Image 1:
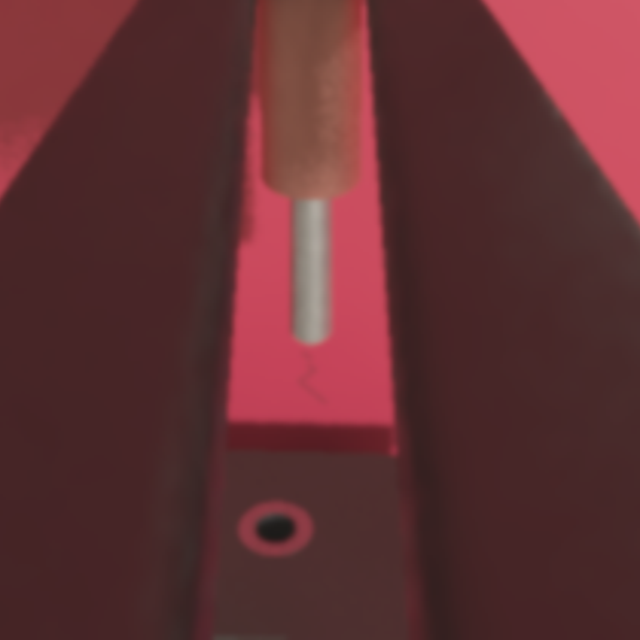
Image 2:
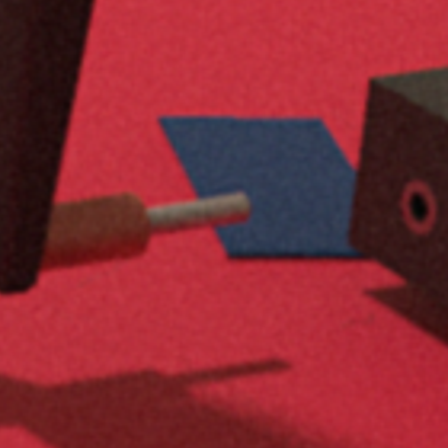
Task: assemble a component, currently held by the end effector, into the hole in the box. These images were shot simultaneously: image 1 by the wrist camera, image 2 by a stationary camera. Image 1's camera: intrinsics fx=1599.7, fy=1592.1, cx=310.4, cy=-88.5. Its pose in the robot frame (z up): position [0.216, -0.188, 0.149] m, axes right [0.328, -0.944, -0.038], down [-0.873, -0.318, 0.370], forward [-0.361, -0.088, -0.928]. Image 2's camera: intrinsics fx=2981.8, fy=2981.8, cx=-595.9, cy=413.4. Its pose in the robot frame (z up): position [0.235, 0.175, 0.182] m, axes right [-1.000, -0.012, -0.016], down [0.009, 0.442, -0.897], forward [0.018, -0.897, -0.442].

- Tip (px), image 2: (245, 207)
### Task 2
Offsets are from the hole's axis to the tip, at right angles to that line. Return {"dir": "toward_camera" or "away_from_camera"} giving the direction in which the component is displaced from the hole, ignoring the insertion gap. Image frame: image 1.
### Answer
{"dir": "toward_camera"}
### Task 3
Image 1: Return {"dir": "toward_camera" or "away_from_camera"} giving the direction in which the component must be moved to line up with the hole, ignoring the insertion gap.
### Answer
{"dir": "away_from_camera"}
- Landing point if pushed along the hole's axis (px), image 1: (310, 545)
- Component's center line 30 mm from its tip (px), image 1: (310, 58)
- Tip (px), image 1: (310, 335)
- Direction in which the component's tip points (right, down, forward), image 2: [0.95, -0.15, 0.28]
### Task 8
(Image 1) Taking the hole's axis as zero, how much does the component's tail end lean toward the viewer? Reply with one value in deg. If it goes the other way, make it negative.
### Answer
0
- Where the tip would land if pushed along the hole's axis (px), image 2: (405, 183)
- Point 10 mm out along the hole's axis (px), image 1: (274, 451)
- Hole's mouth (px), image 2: (418, 207)
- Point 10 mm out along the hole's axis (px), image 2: (358, 216)
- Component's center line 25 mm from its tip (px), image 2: (88, 231)
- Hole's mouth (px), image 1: (275, 528)
